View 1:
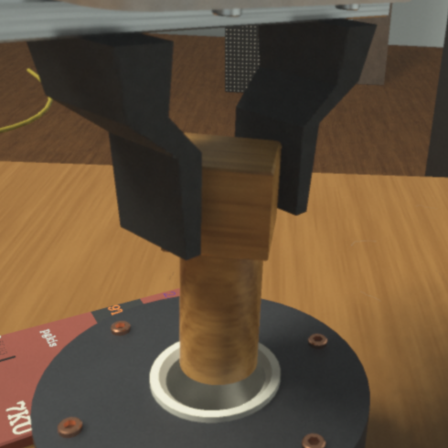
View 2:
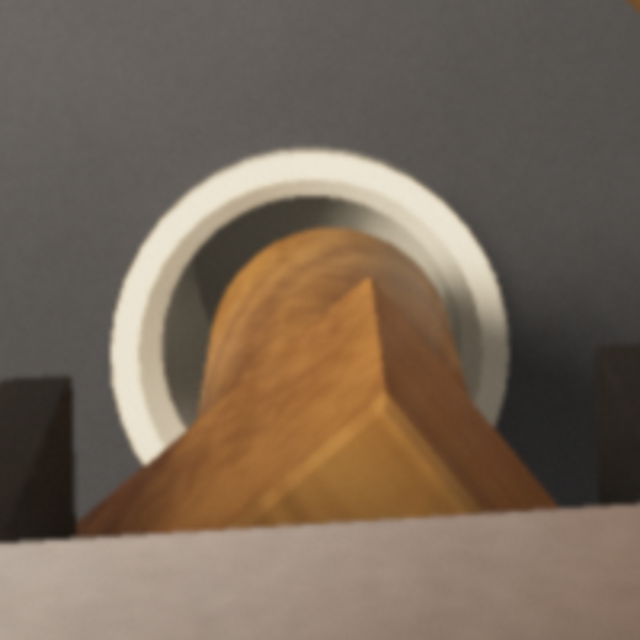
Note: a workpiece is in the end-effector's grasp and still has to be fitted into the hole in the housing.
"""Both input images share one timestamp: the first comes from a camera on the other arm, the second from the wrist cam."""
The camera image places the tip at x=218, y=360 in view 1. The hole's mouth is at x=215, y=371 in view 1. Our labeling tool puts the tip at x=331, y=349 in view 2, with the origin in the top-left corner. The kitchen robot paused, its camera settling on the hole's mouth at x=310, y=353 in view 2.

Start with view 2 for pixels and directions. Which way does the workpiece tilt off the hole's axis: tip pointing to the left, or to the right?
Left
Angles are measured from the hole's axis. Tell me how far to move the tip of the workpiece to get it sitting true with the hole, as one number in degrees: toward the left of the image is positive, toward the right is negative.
-3°
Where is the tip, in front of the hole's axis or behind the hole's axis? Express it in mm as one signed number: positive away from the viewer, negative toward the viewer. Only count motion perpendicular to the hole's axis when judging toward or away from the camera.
-1.1
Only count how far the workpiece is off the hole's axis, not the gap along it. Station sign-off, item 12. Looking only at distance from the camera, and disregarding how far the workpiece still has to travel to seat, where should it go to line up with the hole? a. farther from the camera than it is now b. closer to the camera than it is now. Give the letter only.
a
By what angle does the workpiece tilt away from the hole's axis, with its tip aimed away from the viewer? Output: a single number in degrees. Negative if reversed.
0
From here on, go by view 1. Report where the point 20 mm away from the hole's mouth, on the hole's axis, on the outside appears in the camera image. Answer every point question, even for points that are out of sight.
x=215, y=304
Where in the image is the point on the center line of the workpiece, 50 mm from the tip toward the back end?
x=224, y=174
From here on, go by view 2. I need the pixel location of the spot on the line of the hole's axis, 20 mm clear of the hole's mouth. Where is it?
x=298, y=450
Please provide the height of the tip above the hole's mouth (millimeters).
1.9 mm
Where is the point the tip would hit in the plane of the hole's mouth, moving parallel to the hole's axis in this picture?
x=332, y=341
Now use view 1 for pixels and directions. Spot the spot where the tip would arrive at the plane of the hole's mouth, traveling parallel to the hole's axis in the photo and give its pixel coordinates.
x=218, y=366
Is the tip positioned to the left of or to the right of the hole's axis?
Right
